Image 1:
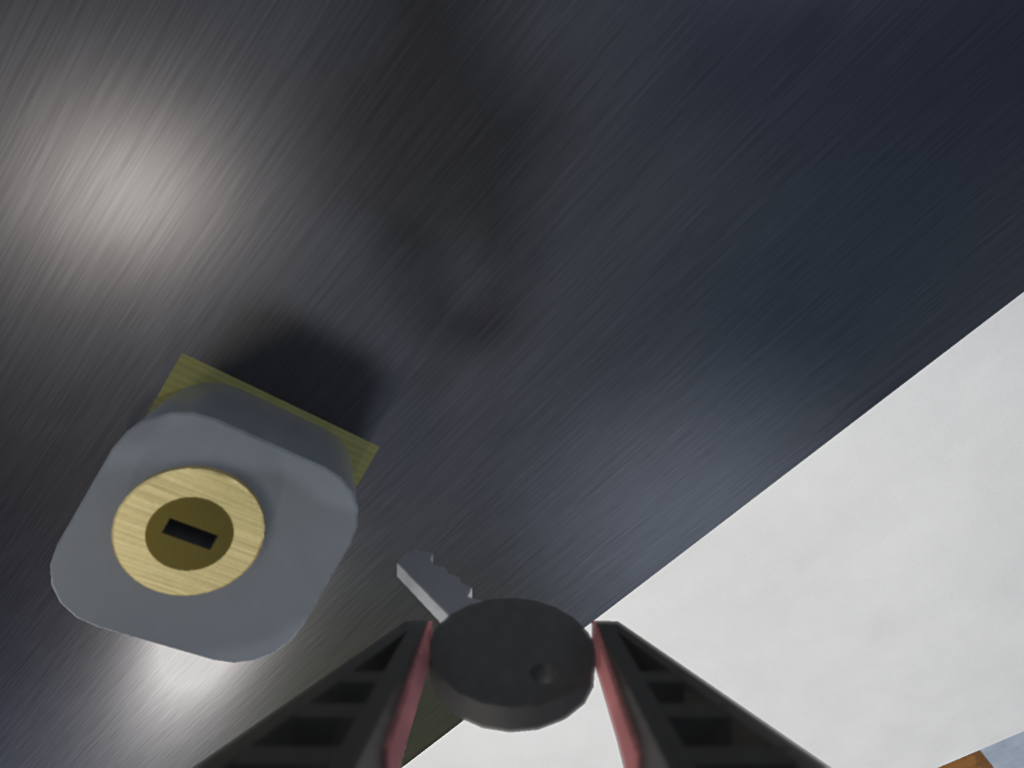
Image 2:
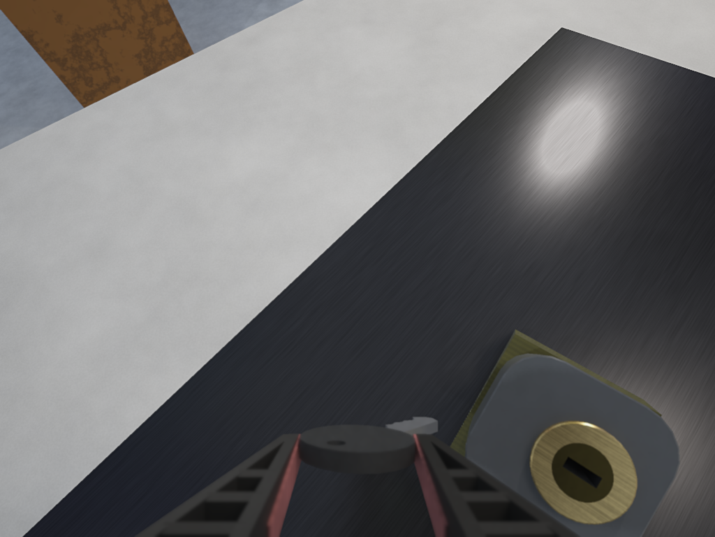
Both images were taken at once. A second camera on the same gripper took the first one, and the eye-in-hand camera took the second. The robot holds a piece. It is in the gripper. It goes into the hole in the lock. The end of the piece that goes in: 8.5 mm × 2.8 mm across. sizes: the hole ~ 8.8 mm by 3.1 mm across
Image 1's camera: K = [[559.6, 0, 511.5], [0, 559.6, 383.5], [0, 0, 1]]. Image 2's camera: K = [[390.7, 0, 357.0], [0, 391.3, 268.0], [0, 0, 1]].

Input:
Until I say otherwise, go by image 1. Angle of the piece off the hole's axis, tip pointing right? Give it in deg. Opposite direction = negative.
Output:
-17
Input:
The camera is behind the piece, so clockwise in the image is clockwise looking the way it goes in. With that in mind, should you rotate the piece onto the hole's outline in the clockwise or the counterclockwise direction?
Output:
Rotate it in the clockwise direction.
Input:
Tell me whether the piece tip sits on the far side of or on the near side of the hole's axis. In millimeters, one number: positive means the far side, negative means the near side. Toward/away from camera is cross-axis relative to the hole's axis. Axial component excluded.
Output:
5.2
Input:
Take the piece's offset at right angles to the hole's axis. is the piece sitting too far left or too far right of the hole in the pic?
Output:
too far right
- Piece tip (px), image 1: (410, 557)
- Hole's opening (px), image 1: (190, 534)
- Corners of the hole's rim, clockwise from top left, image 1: (170, 517), (218, 535), (210, 550), (161, 532)
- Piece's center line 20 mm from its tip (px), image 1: (459, 605)
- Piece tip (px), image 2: (428, 422)
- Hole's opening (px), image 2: (582, 472)
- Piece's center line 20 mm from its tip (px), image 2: (394, 433)
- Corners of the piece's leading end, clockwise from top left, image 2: (424, 416), (432, 418), (432, 428), (424, 426)
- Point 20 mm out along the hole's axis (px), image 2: (603, 500)
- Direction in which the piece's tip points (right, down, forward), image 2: [0.58, 0.17, 0.80]
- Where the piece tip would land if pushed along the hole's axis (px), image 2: (429, 421)
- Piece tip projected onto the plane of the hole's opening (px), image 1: (409, 553)
